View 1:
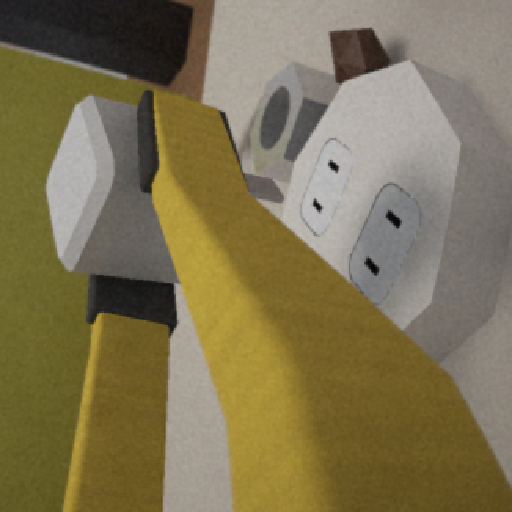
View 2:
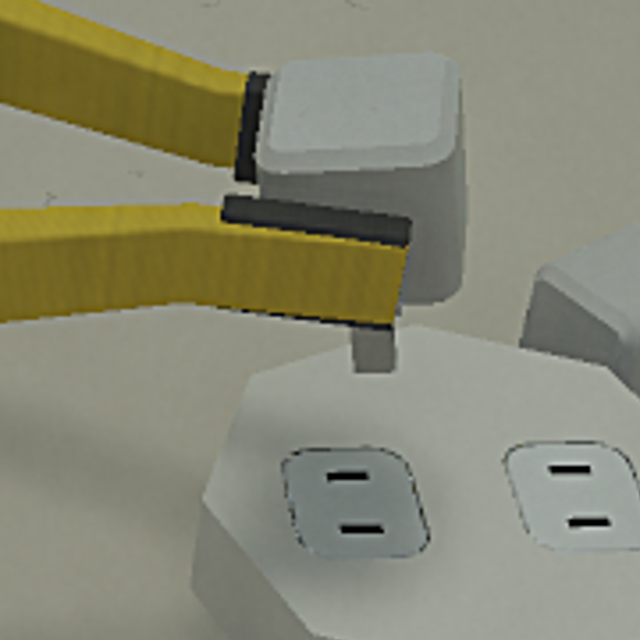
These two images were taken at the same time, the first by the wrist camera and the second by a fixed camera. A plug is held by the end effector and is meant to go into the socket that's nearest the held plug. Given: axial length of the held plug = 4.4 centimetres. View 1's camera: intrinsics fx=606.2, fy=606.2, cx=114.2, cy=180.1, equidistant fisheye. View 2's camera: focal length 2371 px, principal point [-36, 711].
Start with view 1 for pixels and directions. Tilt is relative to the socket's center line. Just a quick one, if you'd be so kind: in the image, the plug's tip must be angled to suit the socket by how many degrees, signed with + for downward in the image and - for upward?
+3°
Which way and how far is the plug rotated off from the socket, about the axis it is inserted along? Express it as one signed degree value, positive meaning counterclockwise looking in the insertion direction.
-15°
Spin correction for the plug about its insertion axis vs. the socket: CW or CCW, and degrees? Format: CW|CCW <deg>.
CCW 15
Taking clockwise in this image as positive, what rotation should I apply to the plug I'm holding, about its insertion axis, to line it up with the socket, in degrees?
-15°
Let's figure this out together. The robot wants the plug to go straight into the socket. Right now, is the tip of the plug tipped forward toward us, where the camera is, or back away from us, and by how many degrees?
Back away from us, 13 degrees.
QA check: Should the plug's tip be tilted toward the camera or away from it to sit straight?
The tip should be tilted 13° toward the camera.
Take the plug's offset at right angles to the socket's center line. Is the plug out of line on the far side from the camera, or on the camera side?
On the camera side, 1.1 mm.
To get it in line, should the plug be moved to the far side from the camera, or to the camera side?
To the far side from the camera, 1.1 mm.
